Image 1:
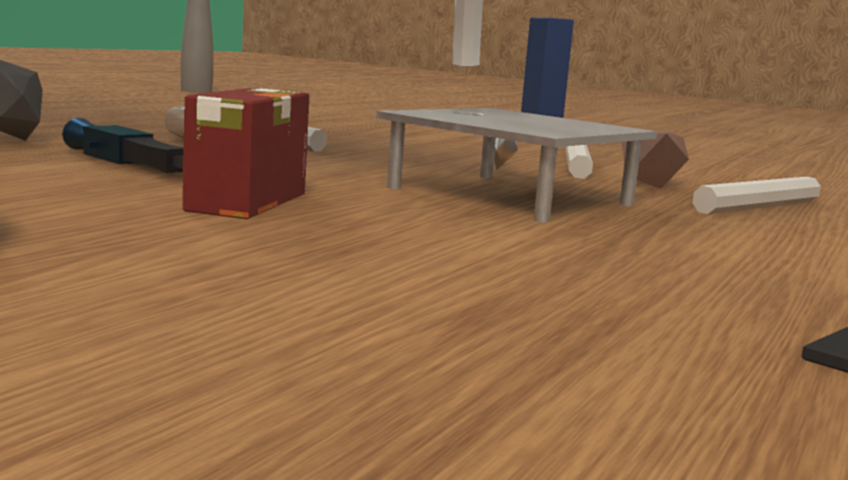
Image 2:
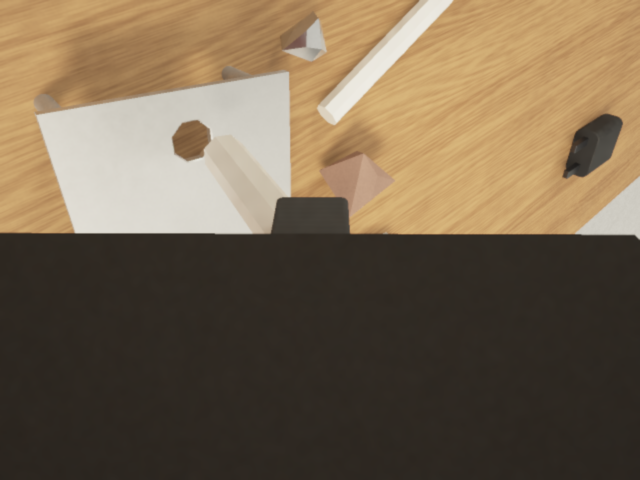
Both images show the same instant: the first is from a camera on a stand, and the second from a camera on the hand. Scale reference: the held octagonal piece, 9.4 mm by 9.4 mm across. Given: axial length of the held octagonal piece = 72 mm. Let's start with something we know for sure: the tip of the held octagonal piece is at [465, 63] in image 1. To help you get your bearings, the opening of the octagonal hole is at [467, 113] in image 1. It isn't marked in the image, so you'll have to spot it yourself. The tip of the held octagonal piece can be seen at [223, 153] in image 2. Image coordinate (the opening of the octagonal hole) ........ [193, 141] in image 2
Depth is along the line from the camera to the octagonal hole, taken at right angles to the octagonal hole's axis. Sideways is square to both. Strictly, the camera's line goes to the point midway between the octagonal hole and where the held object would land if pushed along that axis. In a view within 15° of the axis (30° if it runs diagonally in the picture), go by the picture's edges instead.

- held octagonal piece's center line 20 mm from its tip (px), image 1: [468, 7]

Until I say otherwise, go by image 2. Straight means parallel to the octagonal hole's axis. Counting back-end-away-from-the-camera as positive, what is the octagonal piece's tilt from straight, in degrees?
-3 degrees

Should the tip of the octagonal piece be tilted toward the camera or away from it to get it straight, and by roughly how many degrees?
Toward the camera, 3°
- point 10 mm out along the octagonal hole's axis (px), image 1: [470, 85]
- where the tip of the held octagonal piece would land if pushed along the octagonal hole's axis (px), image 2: [191, 131]

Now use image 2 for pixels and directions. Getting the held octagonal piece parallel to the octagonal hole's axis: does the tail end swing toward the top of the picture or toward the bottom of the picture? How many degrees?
up, 10°
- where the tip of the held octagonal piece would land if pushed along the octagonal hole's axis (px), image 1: [461, 112]
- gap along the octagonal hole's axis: 18 mm
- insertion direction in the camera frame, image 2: [-0.62, -0.45, 0.64]

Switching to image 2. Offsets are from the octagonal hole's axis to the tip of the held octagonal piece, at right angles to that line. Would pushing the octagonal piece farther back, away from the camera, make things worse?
No

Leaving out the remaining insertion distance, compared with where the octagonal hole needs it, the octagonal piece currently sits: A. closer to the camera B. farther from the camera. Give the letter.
A
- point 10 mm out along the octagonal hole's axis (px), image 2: [210, 153]
